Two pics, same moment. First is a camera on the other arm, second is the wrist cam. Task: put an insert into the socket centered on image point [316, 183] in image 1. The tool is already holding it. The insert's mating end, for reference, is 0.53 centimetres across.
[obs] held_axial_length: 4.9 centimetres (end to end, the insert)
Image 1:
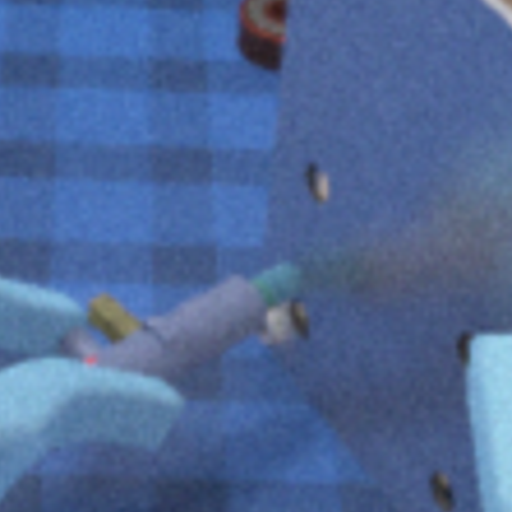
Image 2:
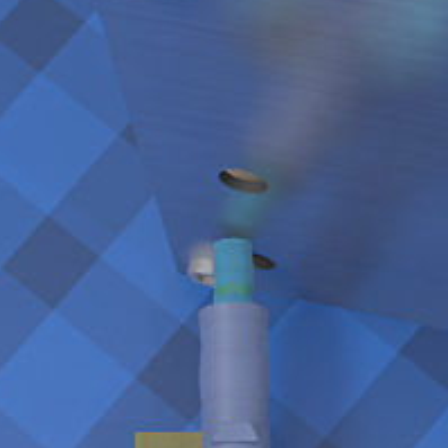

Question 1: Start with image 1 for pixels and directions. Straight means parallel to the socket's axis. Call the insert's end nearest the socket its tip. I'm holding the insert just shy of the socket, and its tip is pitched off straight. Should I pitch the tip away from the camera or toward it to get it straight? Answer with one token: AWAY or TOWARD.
TOWARD
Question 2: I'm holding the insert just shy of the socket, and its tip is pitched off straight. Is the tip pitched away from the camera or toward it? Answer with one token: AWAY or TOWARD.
AWAY
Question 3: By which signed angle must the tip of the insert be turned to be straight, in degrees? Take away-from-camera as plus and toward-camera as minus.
-10°
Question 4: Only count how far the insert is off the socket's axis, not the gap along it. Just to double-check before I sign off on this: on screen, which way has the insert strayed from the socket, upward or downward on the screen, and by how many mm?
Downward, 12.4 mm
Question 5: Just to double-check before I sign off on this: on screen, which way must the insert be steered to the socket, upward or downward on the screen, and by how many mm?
Upward, 12.4 mm
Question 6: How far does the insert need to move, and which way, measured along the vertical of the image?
12.4 mm toward the top
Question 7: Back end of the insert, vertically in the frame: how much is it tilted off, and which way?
11°, down
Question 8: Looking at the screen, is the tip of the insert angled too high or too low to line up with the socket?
Too high
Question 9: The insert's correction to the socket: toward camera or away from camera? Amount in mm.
Toward camera, 15.0 mm.
